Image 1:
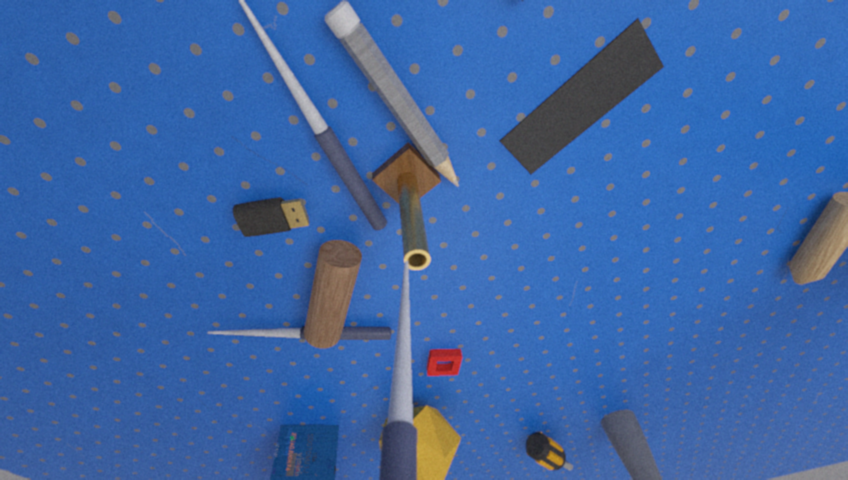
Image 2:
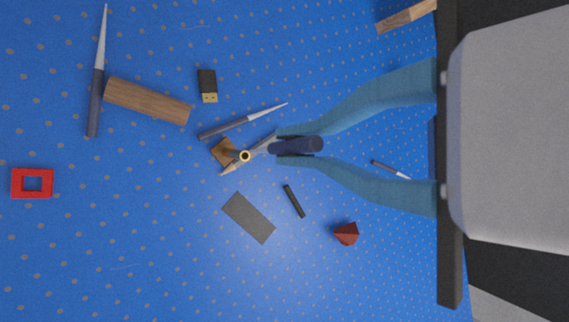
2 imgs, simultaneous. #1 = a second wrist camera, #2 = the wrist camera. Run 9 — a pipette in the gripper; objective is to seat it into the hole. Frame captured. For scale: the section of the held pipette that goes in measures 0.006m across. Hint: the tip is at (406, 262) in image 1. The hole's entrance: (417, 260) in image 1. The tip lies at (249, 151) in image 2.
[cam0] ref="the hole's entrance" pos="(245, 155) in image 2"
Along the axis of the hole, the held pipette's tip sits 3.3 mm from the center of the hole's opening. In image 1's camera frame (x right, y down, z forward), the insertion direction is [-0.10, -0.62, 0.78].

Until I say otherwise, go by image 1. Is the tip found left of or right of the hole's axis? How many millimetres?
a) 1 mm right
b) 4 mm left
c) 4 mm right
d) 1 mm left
b
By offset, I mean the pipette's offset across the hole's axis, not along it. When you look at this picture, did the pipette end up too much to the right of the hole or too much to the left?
left
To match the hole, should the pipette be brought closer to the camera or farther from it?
Farther
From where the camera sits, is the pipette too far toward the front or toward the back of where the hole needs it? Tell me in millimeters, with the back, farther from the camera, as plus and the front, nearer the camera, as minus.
-3 mm
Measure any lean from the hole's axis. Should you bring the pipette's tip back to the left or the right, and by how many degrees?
The left, 6°
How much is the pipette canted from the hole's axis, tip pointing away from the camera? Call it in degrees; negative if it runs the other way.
-5
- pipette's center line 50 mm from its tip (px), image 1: (400, 413)
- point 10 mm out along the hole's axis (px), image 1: (419, 280)
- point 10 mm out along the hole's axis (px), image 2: (249, 156)
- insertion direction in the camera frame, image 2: [-0.49, -0.09, 0.87]
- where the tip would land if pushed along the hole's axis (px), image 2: (247, 151)
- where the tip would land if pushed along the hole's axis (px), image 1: (405, 255)
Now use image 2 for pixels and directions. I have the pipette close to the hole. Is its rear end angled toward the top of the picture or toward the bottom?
Top
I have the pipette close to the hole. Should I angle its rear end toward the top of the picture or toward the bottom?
Bottom
